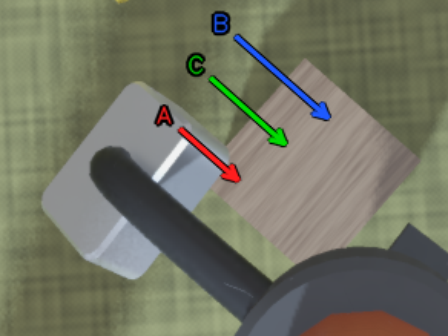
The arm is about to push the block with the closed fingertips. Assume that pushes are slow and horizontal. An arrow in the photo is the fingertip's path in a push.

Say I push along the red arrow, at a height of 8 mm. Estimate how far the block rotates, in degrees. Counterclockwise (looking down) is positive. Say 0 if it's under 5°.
9
